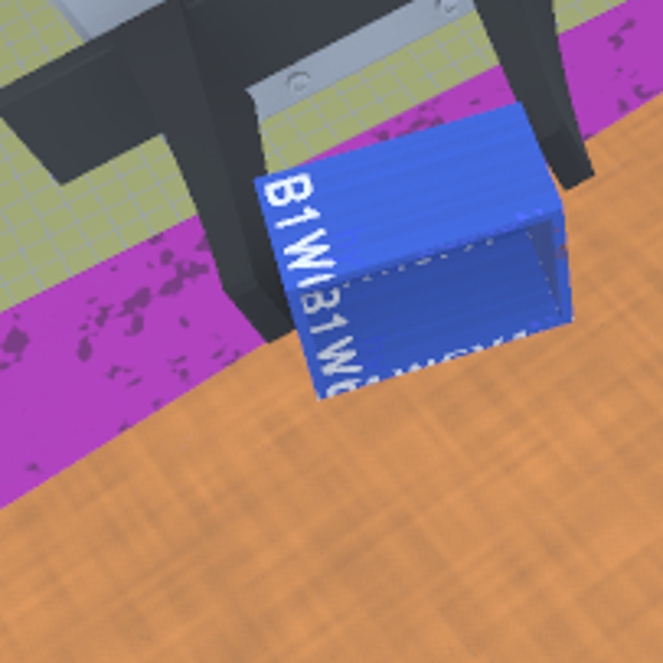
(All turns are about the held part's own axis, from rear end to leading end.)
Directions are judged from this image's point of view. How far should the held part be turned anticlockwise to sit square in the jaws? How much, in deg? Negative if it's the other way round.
16
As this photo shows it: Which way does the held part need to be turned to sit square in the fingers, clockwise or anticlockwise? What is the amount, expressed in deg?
16° anticlockwise
